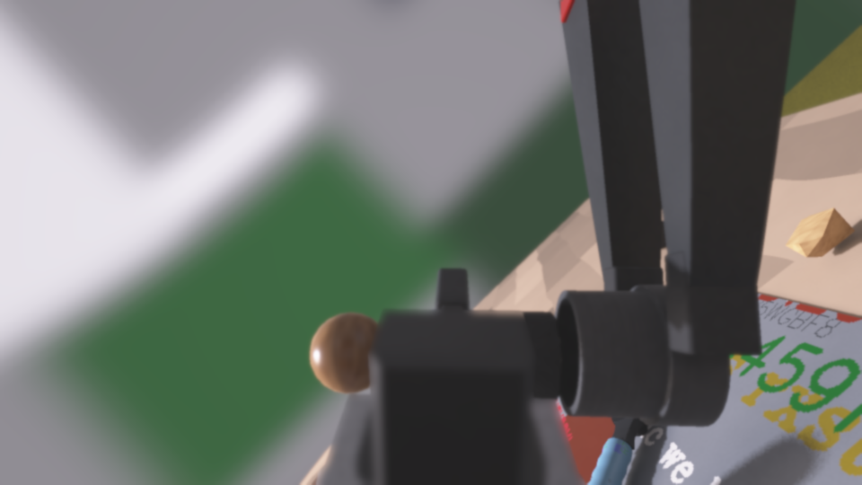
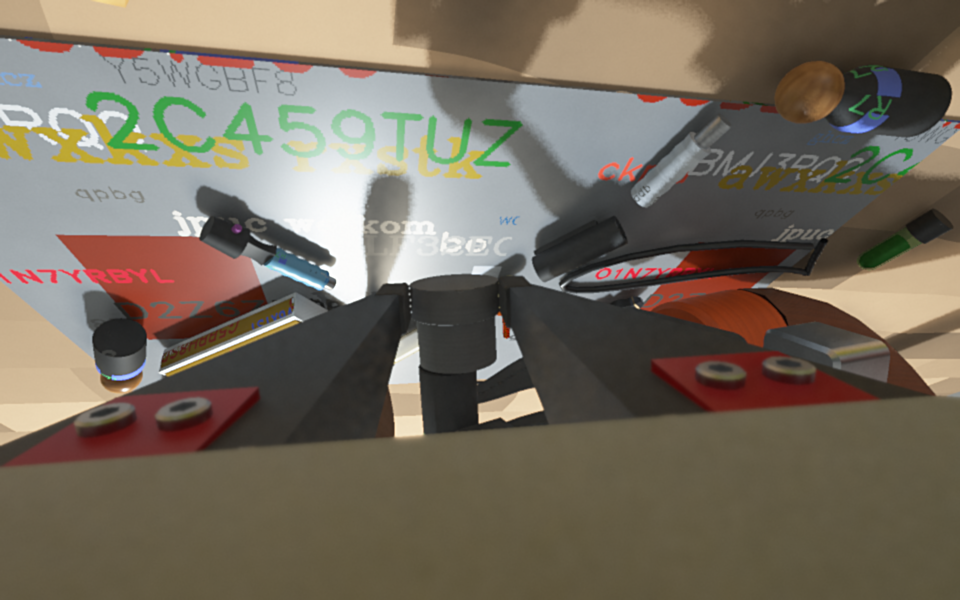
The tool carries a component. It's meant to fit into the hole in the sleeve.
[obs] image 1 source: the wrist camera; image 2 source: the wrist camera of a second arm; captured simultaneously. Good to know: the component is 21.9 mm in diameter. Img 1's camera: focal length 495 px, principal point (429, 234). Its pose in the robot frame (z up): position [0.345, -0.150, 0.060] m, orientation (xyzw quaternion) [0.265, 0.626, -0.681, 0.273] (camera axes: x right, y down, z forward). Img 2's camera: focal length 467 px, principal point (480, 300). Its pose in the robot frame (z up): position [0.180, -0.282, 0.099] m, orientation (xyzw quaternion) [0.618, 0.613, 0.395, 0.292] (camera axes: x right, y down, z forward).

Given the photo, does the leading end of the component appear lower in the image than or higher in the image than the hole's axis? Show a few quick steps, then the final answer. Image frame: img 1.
Leading end at (552, 356), hole at (565, 351)
Gap along the axis ≈ 2.3 mm
Pushed straight in, it lands at (561, 357)
Its miss has a component of 5.7 px toward the bottom of the picture
Scale that way ≈ 4.29 px/mm
Offset = 5.7 / 4.29 = 1.3 mm
=> lower
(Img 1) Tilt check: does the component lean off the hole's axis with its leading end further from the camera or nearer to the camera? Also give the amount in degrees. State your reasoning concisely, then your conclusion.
If it were straight, the component would be seen about 79° from end-on
It's seen about 79° from end-on
Its tail end leans 79 - 79 = 0°
=> 0°
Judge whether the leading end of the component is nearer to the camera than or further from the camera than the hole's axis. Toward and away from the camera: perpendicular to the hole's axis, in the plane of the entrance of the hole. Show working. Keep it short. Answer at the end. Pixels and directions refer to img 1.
Img 1: leading end at (552, 356), hole at (565, 351)
Img 2: leading end at (447, 363), hole at (458, 358)
Let g be the gap along the axis, d the offset away from img 1's camera, and s the offset downward in img 1
s ≈ 1.3 mm
In img 1 it looks 3.2 mm out along the axis: 0.97 g + 0.22 d = 3.2
In img 2 it looks -4.3 mm across the axis (right is positive): -1.0 d + 0.09 s = -4.3
Solving: g = 2.3 mm, d = 4.4 mm
=> further
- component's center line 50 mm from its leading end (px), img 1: (349, 352)
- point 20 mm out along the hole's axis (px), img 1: (480, 349)
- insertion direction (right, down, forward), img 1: [1.00, 0.01, -0.04]
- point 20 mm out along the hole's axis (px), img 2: (461, 408)
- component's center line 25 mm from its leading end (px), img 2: (451, 424)
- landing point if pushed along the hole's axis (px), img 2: (446, 358)
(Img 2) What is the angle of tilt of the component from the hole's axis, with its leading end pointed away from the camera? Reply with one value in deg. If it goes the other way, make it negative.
0
